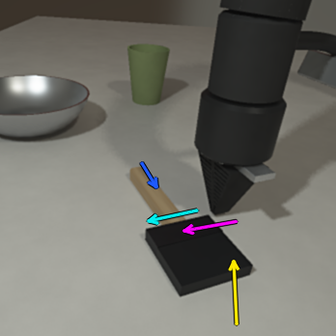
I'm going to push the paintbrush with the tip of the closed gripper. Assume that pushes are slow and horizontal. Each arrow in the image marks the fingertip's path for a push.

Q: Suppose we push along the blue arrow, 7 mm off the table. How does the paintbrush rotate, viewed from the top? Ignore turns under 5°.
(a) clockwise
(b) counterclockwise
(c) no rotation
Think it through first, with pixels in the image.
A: The push goes from [141, 163] to [156, 187].
In the image, it goes mostly down.
The center of mass is at [179, 229].
The push's line passes through the center of mass.
Pushing down, through the center of mass, slides it with almost no turn.
Answer: c
